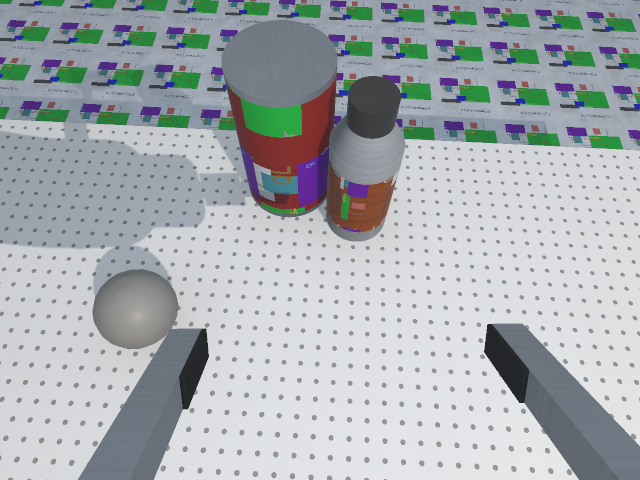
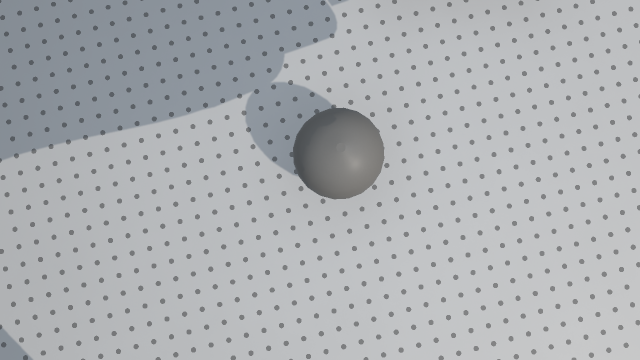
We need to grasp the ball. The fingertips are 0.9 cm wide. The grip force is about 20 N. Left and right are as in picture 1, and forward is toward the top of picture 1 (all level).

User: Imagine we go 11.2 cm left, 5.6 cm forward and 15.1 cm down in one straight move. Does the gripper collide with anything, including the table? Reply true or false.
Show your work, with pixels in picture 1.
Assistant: Path of the gripper's tip: (347, 340) to (157, 315)
Height above the table: 16.9 cm to 1.8 cm
After 16.1 cm, a finger hits the ball at (105, 325).
Answer: true
